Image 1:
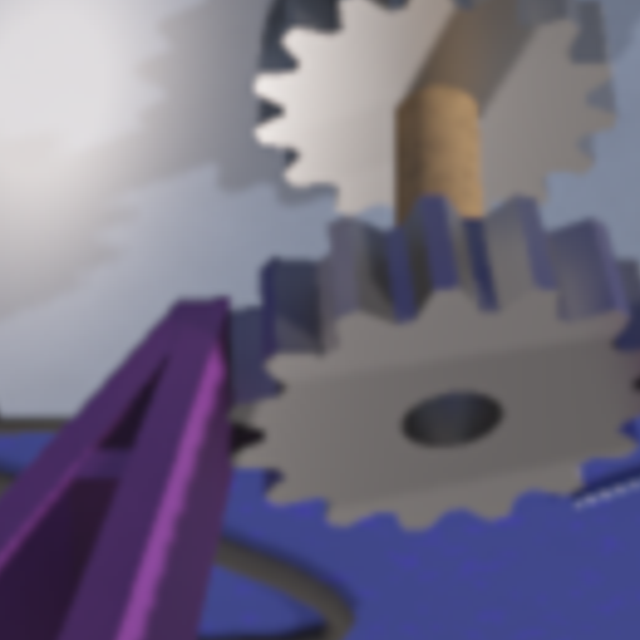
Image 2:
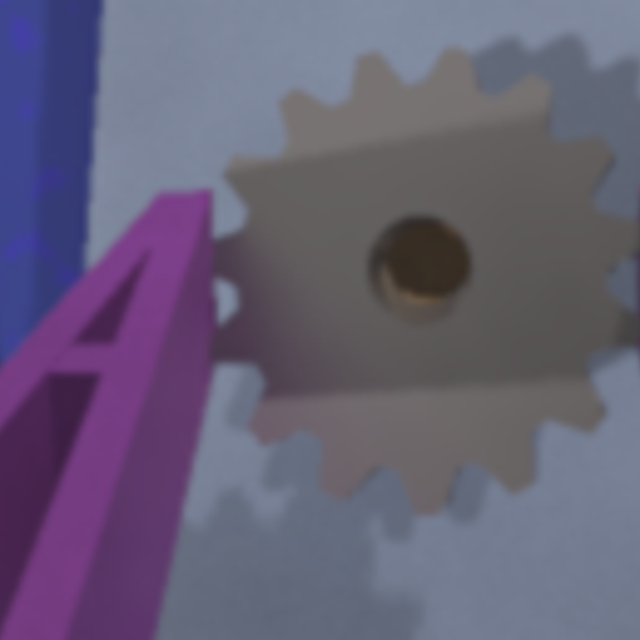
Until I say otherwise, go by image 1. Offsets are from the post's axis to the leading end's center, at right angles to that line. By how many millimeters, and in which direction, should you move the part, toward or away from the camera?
2.3 mm away from the camera

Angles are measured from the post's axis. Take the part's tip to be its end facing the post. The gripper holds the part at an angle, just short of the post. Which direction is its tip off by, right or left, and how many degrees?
Left, 7 degrees

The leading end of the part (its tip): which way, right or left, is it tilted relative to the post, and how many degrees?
Left, 7°

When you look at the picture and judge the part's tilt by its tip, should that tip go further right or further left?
The tip should go further right.
